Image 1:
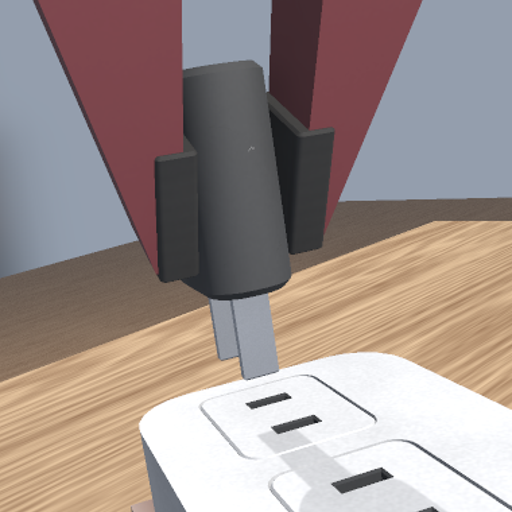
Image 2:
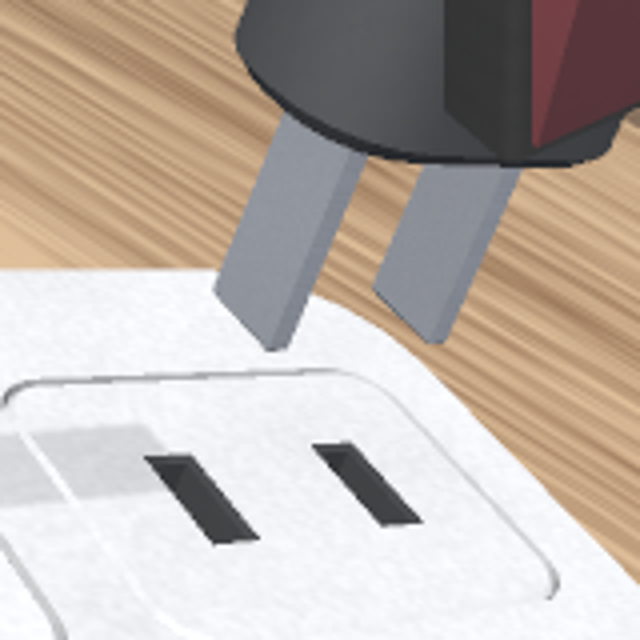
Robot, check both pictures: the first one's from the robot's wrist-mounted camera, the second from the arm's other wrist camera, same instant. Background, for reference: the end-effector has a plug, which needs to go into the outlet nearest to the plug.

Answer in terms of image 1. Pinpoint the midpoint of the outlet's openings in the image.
(281, 411)

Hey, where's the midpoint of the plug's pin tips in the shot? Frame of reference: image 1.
(247, 365)

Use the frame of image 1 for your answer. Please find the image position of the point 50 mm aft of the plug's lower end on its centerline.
(203, 79)

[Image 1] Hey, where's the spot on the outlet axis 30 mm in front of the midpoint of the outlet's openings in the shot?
(257, 248)

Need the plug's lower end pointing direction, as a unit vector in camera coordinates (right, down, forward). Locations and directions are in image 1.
[0.15, 0.97, 0.18]

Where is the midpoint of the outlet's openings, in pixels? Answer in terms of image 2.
(286, 490)

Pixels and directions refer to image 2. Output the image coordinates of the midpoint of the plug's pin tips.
(329, 321)

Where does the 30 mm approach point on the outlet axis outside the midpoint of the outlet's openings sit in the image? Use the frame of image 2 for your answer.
(472, 56)

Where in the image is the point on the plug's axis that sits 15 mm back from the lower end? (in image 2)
(419, 109)

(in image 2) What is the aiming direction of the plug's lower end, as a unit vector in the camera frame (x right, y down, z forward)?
[-0.37, 0.88, 0.31]

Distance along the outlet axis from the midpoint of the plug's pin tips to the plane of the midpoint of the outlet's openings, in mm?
9.2 mm

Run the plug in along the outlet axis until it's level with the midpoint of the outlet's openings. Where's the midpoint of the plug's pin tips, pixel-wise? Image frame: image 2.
(276, 445)

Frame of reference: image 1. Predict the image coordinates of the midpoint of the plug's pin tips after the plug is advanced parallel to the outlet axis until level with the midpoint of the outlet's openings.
(255, 414)

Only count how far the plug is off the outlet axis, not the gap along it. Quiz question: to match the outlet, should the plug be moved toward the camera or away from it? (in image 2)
Toward it

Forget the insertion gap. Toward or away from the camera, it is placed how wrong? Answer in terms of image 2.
Too far away from the camera

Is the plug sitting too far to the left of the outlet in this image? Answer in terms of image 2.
Yes

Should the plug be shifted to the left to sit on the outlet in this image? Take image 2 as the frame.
No

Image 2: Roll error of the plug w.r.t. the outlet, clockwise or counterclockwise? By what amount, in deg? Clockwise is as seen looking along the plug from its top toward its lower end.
counterclockwise, 1°

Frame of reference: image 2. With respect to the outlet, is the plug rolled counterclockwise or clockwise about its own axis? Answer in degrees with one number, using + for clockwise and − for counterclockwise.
-1

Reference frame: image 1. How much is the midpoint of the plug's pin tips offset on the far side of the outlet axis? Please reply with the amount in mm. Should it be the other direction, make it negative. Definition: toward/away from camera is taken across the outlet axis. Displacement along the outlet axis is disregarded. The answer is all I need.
+0.6
